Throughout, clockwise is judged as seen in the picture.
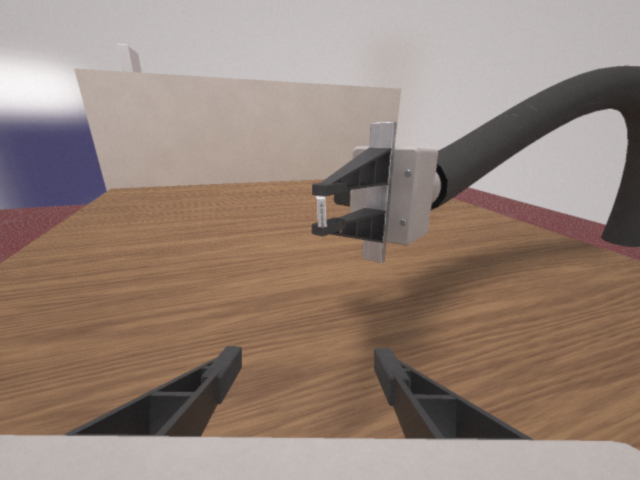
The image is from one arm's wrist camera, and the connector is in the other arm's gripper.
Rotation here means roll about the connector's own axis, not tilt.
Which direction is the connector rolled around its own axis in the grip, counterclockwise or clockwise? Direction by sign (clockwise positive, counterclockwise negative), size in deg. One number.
-5
